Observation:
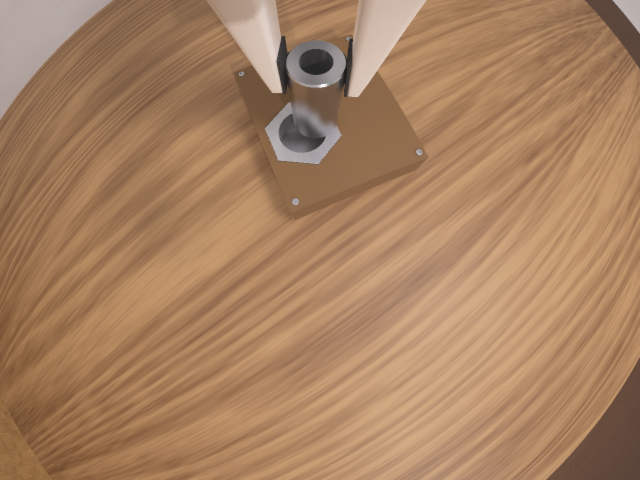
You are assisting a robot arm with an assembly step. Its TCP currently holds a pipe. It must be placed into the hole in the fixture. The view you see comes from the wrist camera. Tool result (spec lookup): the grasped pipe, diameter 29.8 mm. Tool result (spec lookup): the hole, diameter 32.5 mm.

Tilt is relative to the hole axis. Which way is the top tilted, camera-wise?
Toward the camera.
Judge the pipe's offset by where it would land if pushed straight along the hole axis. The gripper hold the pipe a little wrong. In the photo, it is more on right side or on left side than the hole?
Right side
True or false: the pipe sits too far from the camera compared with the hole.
True
